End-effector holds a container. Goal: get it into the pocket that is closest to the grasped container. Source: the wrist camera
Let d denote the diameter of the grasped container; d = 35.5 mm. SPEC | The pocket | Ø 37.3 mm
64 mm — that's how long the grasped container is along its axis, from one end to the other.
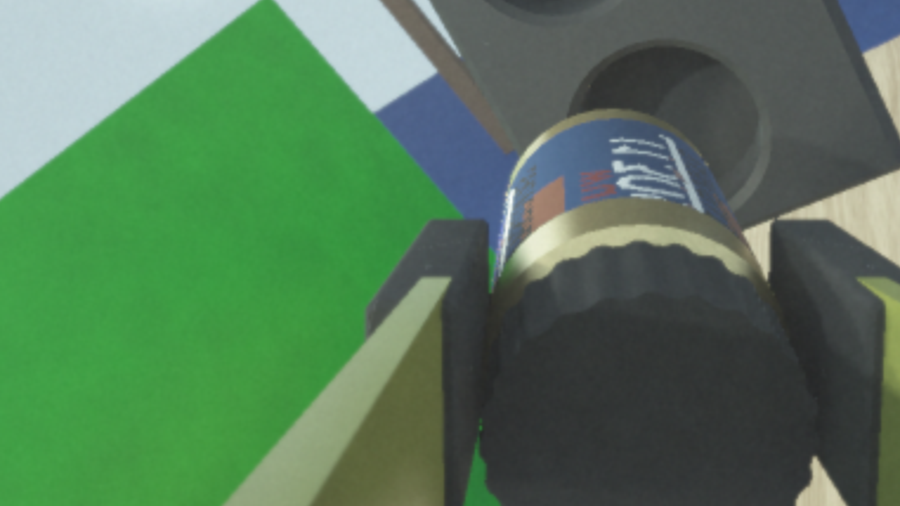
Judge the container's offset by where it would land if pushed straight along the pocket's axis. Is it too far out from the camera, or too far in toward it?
Too far out from the camera, 3.5 mm.

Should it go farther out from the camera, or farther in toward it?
Farther in toward the camera, 3.5 mm.

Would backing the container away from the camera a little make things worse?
Yes

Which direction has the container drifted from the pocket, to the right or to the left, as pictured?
It has drifted to the left.

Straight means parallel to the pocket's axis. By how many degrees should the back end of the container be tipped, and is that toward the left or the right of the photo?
10°, toward the left.

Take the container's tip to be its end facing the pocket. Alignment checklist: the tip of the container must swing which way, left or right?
right

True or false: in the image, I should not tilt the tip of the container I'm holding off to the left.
True

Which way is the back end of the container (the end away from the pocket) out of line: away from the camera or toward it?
Toward it

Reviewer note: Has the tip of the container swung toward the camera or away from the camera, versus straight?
The tip has swung 6° away from the camera.
